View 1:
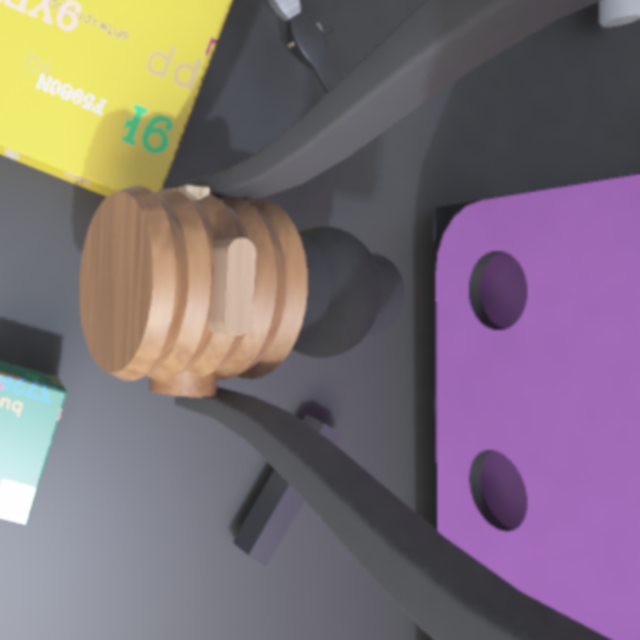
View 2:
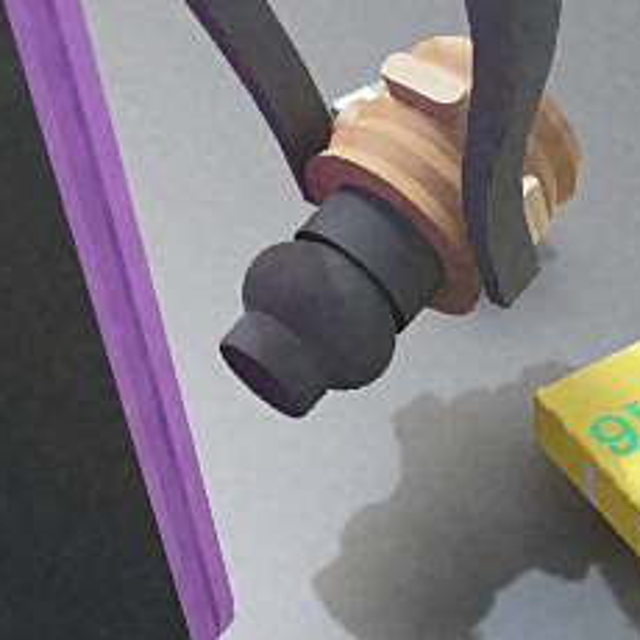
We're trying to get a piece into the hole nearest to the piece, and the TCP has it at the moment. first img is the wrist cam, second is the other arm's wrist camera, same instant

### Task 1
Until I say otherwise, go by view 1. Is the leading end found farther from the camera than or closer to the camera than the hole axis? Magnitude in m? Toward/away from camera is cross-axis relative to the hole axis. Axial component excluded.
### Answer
Closer, 0.003 m

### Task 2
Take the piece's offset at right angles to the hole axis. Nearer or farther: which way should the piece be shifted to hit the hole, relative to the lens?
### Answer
Farther

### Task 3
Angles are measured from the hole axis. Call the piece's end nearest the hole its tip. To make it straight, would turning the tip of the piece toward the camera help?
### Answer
Yes

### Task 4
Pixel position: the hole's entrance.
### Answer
(496, 290)

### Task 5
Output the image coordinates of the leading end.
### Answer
(372, 294)

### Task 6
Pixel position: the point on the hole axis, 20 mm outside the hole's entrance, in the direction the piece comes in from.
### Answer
(422, 293)

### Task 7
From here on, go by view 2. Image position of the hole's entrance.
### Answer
(125, 518)

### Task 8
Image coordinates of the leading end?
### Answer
(260, 381)

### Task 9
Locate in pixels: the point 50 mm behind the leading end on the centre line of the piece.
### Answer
(438, 183)

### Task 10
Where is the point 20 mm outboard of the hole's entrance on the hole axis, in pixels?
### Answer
(205, 444)

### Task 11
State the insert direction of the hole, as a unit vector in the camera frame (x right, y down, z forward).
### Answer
[-0.62, 0.63, -0.47]

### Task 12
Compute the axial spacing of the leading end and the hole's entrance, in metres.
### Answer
0.035 m

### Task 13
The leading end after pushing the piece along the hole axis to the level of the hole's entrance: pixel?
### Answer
(122, 507)

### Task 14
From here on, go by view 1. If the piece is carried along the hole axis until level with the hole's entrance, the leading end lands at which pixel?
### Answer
(504, 290)
